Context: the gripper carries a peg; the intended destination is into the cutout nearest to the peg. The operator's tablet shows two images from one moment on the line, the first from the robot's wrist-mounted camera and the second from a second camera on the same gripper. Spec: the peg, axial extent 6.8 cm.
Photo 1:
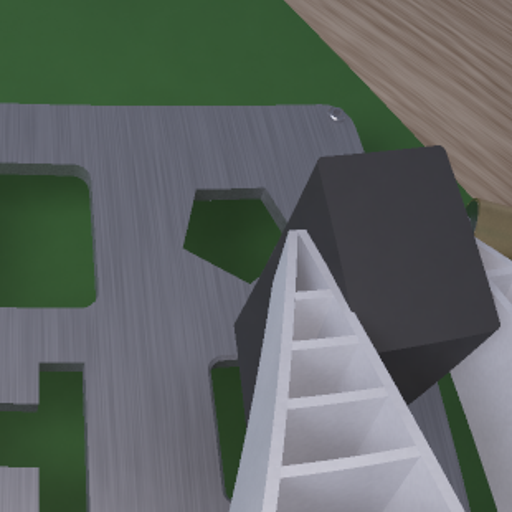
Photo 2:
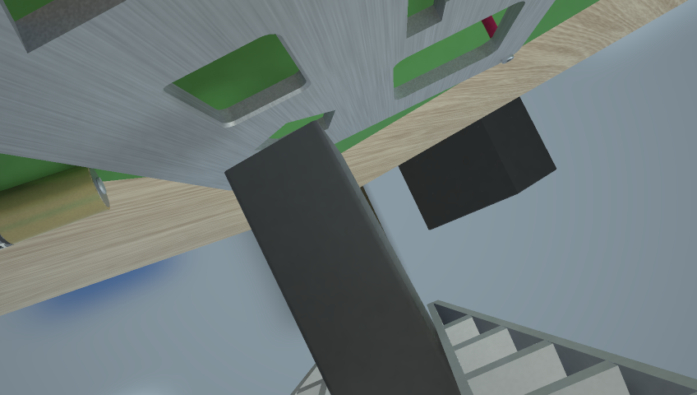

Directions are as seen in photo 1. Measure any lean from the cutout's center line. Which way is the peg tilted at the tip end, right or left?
Right
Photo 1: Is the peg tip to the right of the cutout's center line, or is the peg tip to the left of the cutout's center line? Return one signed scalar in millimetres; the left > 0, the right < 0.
+2.3
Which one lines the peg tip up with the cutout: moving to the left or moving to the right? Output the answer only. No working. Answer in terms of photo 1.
Right
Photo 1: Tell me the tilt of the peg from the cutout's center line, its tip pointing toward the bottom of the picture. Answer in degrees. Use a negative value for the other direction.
-6
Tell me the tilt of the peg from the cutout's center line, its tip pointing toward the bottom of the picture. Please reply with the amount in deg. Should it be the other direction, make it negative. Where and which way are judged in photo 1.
-6
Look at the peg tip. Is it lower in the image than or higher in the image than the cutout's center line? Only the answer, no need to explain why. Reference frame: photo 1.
Higher
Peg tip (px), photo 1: (293, 384)
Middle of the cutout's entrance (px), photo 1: (274, 424)
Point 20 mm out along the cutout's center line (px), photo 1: (301, 391)
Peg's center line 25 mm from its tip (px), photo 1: (327, 345)
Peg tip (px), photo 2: (290, 162)
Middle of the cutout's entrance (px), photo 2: (246, 88)
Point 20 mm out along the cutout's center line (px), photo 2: (278, 160)
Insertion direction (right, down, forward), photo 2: [-0.42, -0.90, 0.09]
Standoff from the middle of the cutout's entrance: 21.7 mm
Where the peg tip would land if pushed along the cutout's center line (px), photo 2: (256, 86)
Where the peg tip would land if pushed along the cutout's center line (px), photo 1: (264, 420)
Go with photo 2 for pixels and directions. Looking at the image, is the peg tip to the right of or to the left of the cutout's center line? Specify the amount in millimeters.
2.5 mm right
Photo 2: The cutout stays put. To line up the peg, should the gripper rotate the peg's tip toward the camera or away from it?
Rotate the tip 6° toward the camera.
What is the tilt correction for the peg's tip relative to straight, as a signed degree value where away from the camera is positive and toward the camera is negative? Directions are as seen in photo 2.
-6°
